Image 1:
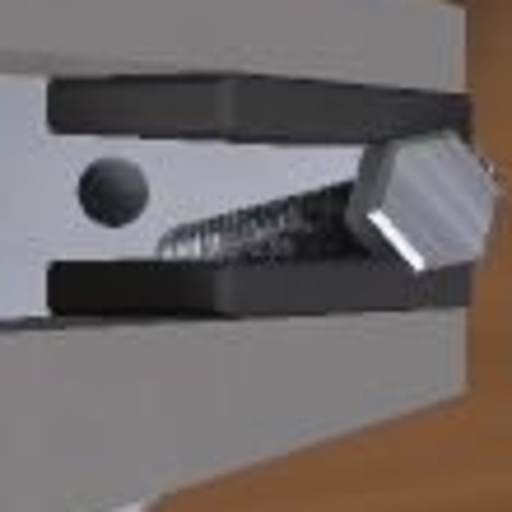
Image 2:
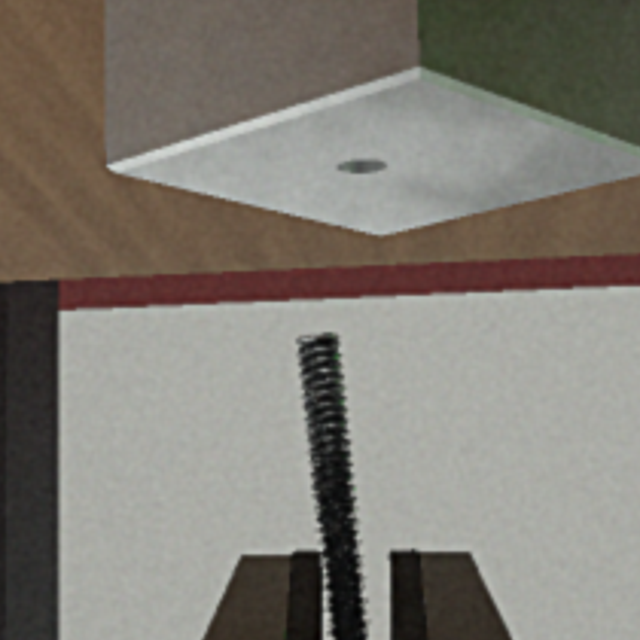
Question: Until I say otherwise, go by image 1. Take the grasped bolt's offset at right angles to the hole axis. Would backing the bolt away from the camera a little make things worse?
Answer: No
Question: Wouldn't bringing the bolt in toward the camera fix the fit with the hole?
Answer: No
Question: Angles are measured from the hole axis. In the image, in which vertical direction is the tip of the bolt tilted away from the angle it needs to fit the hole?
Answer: Down
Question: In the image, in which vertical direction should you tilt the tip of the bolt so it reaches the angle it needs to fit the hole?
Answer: Up
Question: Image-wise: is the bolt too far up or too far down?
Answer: Too far down
